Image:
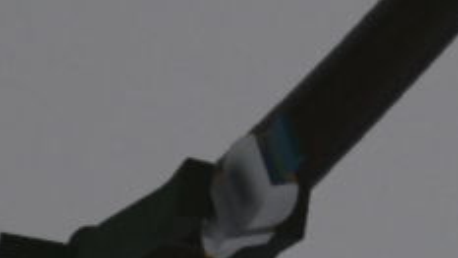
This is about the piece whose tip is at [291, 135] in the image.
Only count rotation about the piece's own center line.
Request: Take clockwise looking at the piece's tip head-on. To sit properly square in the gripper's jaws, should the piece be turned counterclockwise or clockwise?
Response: Clockwise
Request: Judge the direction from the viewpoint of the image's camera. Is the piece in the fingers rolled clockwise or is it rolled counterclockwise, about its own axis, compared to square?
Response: Counterclockwise
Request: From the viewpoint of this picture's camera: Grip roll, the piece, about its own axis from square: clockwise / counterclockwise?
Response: Counterclockwise
